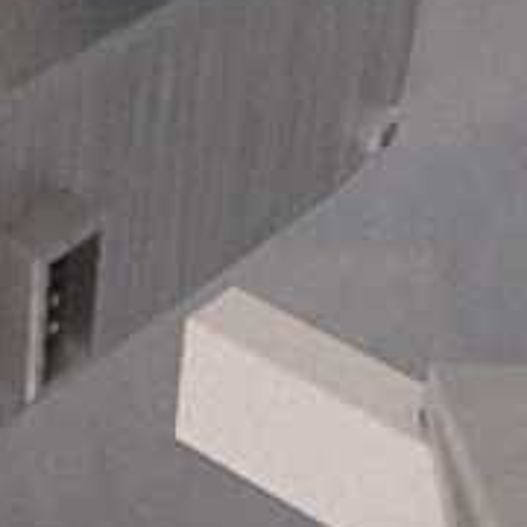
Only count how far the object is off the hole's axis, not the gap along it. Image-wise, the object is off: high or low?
High
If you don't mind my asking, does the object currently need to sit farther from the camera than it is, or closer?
closer
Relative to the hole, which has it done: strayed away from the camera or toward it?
away
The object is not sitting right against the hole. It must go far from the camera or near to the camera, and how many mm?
Near to the camera, by 1.3 mm.
